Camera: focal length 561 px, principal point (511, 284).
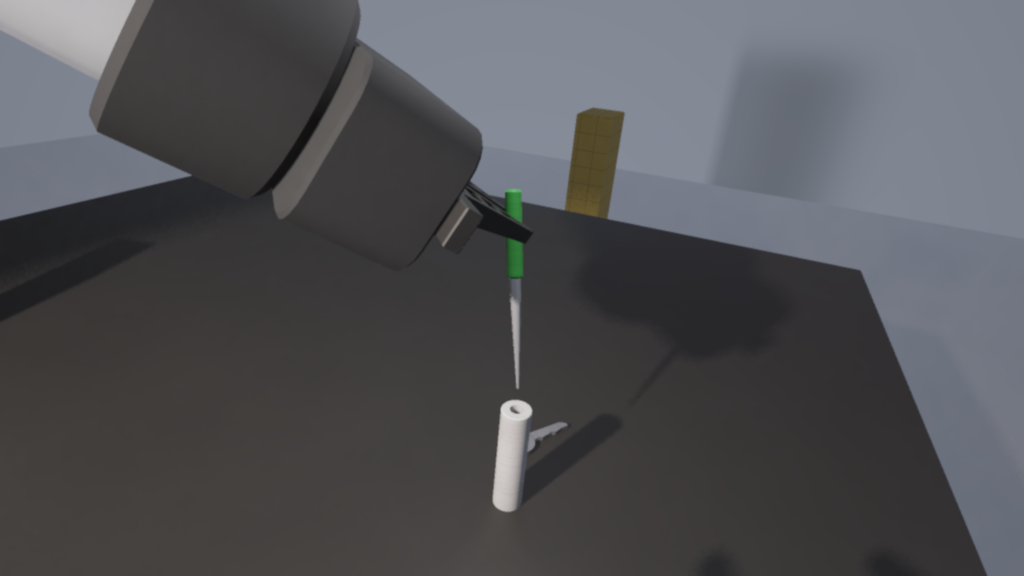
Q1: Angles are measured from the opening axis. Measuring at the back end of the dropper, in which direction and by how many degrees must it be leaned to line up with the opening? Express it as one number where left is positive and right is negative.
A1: -7°

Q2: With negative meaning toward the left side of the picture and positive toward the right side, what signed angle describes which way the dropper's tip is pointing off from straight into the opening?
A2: +7°

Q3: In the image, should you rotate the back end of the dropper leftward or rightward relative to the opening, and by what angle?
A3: Rightward, 7°

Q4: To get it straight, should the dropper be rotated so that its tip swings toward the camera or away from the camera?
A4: Away from the camera

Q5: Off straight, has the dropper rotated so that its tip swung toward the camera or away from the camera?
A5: Toward the camera
